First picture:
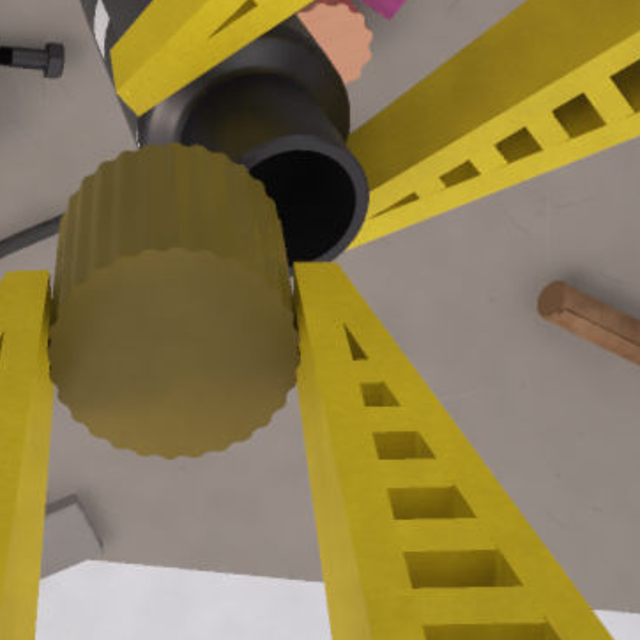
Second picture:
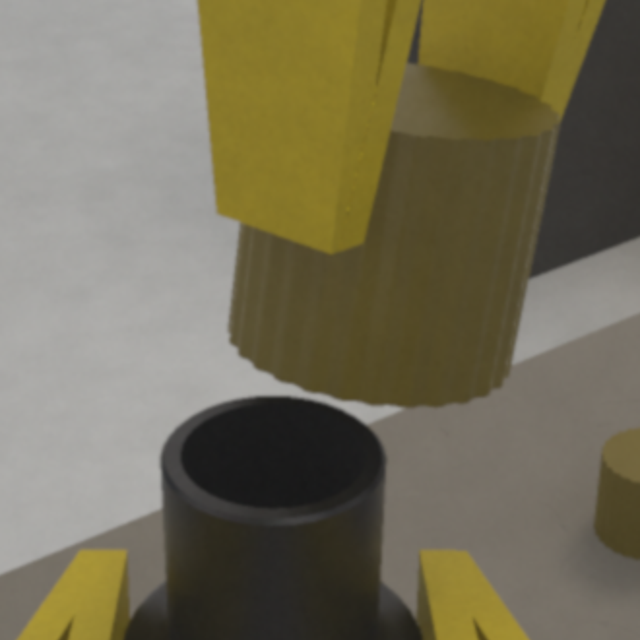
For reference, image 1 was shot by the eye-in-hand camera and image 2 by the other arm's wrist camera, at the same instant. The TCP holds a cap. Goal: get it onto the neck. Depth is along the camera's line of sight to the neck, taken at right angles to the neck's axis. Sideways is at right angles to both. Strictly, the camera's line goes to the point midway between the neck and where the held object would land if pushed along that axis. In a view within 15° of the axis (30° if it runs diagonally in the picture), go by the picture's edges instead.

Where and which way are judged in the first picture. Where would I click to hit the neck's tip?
(291,209)

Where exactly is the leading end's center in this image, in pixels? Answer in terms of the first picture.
(170,242)

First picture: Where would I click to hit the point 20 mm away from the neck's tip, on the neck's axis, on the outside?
(343,302)

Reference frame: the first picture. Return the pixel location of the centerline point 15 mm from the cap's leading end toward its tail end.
(172,315)

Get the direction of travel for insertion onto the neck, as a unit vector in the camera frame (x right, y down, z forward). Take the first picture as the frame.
[-0.16, -0.46, 0.88]

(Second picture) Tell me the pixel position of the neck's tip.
(273,453)

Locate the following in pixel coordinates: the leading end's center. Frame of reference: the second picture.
(368,346)

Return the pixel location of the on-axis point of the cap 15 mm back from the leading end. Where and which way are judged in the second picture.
(394,185)

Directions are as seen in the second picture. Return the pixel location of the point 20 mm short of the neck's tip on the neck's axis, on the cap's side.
(273,238)

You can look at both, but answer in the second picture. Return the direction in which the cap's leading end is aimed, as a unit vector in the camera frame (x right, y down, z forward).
[-0.11, 0.90, 0.43]

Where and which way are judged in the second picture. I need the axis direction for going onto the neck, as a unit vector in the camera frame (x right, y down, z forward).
[0.01, 0.83, 0.55]

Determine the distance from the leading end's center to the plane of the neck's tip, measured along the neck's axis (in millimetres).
3

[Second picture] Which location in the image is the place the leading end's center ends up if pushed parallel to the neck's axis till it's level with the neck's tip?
(367,376)

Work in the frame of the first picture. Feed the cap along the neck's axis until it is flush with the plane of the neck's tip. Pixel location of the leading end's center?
(164,229)

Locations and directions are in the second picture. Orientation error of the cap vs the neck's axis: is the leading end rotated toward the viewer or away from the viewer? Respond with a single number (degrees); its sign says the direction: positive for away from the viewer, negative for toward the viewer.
-8

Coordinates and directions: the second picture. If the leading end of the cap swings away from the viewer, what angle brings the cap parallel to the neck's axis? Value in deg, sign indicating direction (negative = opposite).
8

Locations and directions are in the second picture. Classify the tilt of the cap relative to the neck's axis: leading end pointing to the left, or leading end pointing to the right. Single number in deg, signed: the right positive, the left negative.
-7

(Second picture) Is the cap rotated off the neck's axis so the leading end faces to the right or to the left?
Left

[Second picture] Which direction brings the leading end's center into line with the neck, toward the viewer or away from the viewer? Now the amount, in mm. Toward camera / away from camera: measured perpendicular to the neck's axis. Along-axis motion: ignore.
13 mm toward

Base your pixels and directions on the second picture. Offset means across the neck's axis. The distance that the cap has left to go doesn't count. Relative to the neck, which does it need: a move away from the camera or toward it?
toward

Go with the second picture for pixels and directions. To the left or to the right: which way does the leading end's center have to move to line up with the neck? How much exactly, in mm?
8 mm left

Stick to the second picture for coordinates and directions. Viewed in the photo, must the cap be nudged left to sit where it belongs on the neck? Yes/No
Yes

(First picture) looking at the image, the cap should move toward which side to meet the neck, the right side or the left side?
the right side

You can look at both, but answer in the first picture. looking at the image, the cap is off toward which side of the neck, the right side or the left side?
the left side
